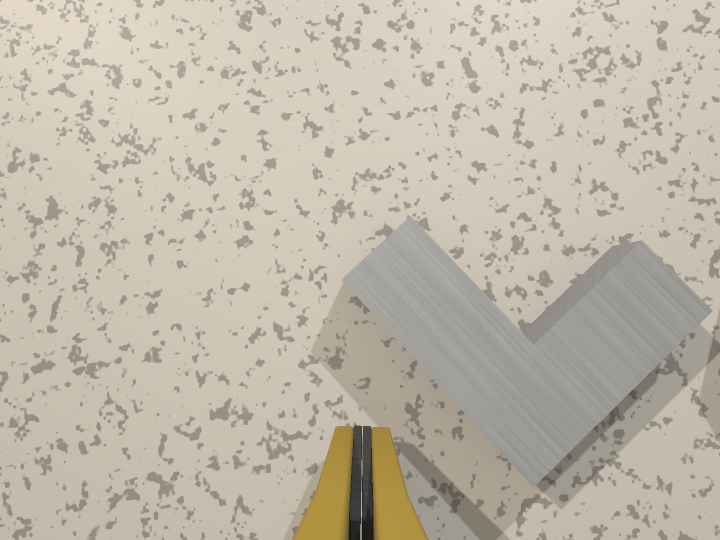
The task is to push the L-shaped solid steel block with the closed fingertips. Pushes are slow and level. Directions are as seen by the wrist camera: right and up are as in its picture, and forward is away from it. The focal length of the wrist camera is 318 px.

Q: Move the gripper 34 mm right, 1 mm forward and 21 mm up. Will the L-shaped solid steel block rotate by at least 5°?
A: No.
